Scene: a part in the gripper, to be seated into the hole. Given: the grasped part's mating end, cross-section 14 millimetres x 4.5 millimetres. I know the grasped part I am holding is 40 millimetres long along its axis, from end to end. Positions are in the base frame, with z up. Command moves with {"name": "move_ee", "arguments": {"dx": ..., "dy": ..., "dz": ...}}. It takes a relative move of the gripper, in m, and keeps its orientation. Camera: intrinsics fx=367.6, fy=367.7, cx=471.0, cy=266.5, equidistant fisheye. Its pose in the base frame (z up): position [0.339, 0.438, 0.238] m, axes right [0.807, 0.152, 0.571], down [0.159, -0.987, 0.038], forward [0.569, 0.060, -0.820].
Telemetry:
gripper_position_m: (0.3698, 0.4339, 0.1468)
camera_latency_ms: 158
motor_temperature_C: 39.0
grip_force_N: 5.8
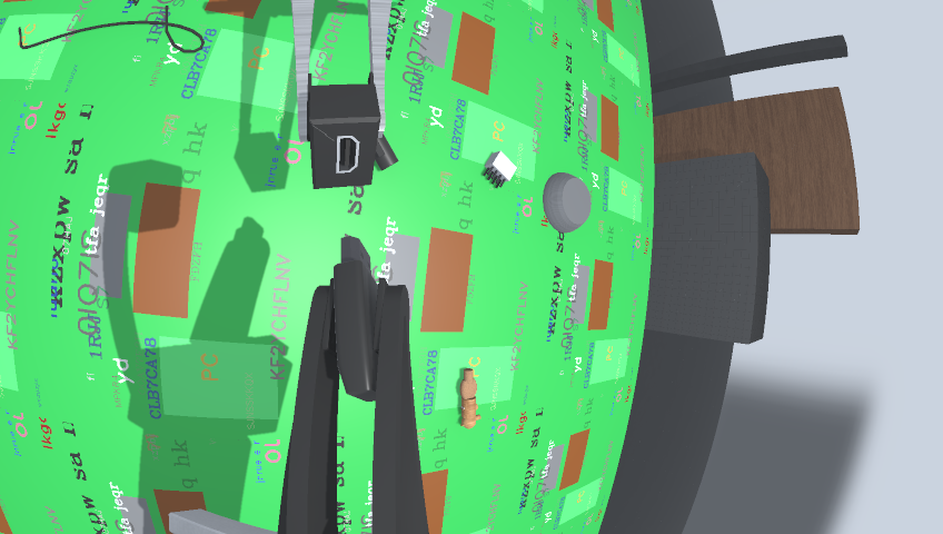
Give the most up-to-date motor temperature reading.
39.0 C
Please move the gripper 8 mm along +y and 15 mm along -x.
{"name": "move_ee", "arguments": {"dx": -0.0150, "dy": 0.0080, "dz": 0.0000}}
